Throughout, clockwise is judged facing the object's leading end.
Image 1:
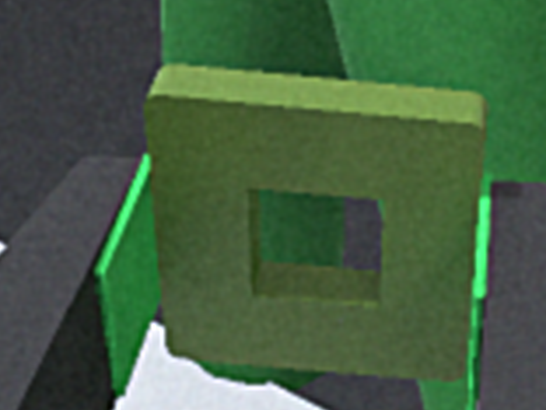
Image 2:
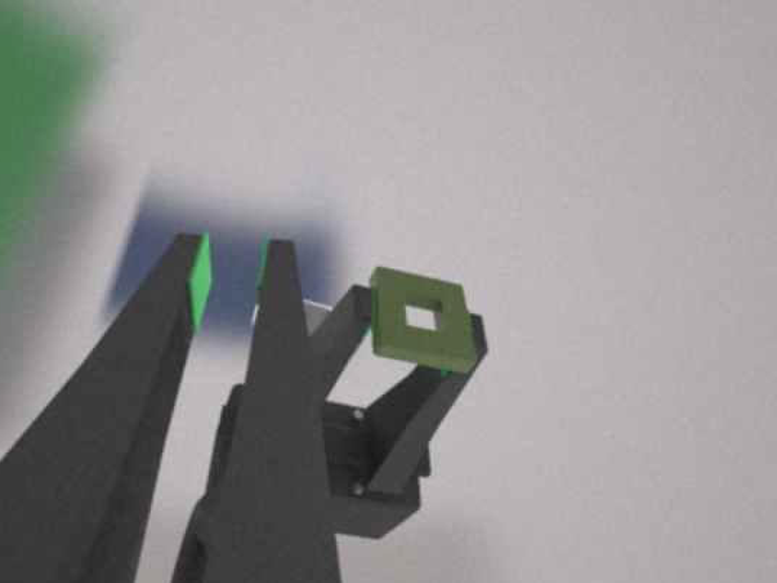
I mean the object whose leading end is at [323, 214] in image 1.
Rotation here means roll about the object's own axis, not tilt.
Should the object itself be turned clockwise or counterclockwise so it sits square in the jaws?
Clockwise
